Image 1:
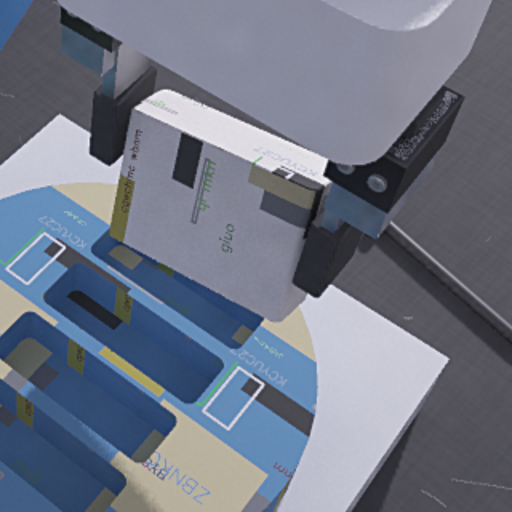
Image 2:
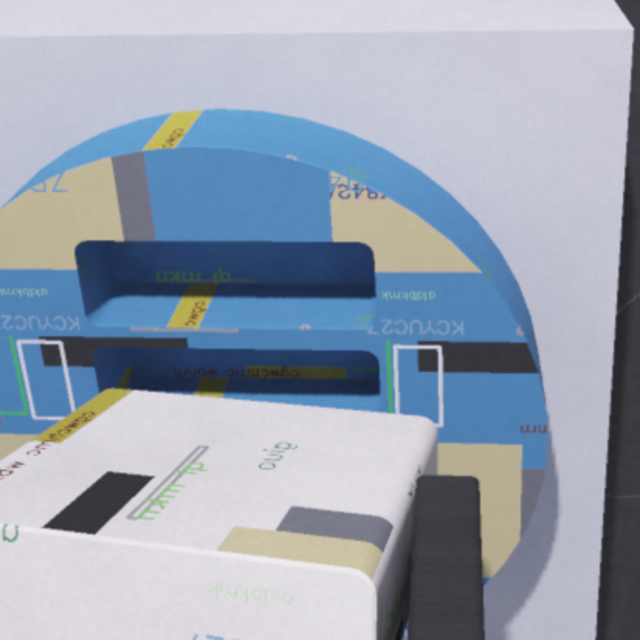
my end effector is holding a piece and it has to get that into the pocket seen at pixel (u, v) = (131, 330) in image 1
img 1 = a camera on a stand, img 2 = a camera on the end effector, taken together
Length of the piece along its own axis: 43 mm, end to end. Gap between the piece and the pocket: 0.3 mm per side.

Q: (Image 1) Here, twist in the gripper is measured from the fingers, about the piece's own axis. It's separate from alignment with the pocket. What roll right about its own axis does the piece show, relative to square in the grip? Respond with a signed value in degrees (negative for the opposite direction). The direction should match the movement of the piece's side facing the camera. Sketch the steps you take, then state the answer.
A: Across its leading end, its midline runs from (123, 222) to (293, 311)
Square in the fingers, that would run from (122, 223) to (294, 310)
So it's rolled about 1° left
So: -1

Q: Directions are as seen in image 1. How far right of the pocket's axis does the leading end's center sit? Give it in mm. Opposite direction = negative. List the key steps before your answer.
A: Leading end at (204, 264), pocket at (131, 330)
Gap along the axis ≈ 33.4 mm
Pushed straight in, it lands at (190, 326)
Its miss has a component of 57.4 px right
Scale that way ≈ 3.22 px/mm
Offset = 57.4 / 3.22 = 17.8 mm
So: 17.8

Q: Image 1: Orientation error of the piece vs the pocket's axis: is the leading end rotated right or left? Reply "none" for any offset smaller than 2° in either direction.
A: none

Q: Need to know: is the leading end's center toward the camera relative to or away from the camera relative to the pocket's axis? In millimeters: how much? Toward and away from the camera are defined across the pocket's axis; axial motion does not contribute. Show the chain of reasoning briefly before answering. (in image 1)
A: Image 1: leading end at (204, 264), pocket at (131, 330)
Image 2: leading end at (261, 459), pocket at (237, 389)
Let g be the gap along the axis, d the offset away from image 1's camera, and s the offset to the right in image 1
s ≈ 17.9 mm
In image 1 it looks 22.2 mm out along the axis: 0.53 g + 0.85 d - 0.04 s = 22.2
In image 2 it looks 9.0 mm out along the axis: 0.66 g - 0.51 d - 0.56 s = 9.0
Solving: g = 33.5 mm, d = 6.1 mm
So: Away, 6.1 mm

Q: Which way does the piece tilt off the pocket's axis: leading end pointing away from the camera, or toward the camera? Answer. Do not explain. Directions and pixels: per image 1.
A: Toward

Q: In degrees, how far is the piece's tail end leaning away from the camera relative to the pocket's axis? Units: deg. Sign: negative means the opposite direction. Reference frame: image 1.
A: 20
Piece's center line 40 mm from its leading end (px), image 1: (232, 146)
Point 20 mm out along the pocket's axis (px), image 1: (136, 294)
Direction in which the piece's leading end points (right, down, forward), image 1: [-0.12, 0.87, 0.47]
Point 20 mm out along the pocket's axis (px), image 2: (212, 461)
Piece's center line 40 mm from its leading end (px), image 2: (142, 606)
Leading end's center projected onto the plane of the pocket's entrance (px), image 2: (296, 335)
